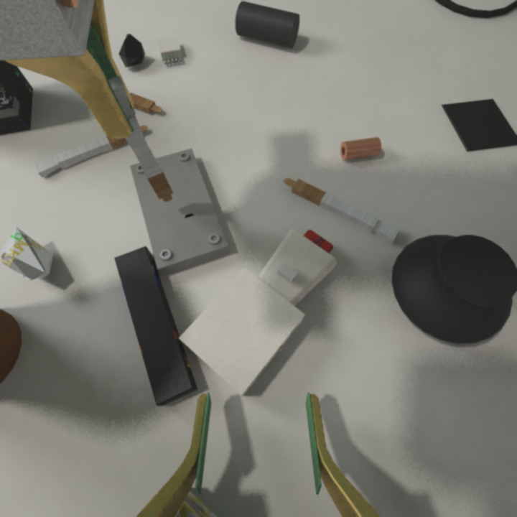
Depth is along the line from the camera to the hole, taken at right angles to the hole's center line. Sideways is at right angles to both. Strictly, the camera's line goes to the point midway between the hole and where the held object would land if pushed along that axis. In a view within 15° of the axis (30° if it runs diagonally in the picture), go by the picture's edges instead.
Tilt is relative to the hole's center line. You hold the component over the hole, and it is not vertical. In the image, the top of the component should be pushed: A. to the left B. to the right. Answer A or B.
B
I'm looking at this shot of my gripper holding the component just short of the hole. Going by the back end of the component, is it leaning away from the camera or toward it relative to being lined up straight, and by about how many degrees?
Toward the camera, 4°
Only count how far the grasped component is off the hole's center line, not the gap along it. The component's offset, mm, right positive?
-6.3 mm
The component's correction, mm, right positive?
6.3 mm
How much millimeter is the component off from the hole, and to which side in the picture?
6.3 mm to the left
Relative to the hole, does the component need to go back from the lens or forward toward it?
Forward toward the lens, 6.5 mm.
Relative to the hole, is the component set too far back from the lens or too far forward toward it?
Too far back from the lens, 6.5 mm.
